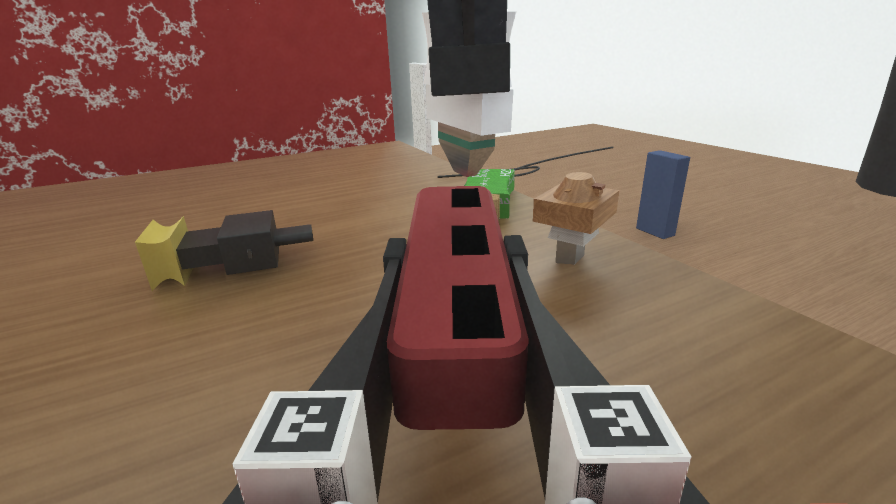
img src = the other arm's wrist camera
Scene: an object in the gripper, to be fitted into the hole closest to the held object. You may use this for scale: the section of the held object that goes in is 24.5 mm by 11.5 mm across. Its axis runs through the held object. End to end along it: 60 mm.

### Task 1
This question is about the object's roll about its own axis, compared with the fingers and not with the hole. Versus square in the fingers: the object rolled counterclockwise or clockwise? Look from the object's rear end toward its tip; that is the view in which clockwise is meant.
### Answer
counterclockwise

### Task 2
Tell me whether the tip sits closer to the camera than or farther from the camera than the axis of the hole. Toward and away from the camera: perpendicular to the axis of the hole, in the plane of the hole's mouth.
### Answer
closer

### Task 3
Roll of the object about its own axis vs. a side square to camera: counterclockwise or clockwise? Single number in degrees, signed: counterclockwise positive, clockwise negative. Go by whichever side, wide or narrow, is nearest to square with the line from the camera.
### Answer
+33

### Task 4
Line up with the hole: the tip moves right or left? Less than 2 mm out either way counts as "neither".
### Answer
neither

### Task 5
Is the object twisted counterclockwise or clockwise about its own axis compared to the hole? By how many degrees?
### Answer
counterclockwise, 31°

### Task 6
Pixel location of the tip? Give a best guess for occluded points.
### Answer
(464, 173)

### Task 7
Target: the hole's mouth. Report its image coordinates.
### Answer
(465, 197)

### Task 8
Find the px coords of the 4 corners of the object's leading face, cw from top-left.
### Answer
(453, 171), (463, 169), (476, 175), (466, 177)

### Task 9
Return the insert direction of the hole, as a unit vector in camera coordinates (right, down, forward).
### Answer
[0.03, 0.90, 0.43]

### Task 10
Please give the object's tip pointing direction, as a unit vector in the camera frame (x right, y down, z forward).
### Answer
[0.00, 0.90, 0.44]

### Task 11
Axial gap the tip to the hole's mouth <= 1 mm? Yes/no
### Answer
no

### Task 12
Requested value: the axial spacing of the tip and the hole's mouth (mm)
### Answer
11.8 mm

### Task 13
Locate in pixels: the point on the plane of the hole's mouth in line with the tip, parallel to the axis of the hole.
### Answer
(465, 199)

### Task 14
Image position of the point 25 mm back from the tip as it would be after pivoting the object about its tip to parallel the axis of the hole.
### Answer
(464, 111)

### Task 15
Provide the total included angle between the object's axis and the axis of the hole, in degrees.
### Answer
2°
